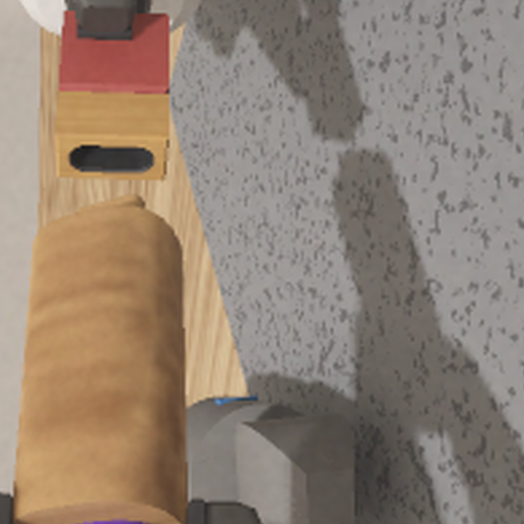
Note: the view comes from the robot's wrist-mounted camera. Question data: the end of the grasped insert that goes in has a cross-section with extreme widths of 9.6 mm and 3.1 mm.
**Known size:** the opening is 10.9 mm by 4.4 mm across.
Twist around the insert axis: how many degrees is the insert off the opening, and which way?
25°, counterclockwise
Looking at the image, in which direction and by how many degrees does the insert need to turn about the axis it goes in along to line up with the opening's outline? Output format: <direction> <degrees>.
clockwise 25
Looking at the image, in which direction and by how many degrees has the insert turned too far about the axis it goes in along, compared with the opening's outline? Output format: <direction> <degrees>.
counterclockwise 25
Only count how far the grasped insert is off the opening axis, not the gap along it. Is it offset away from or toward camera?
Toward
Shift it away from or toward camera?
Away
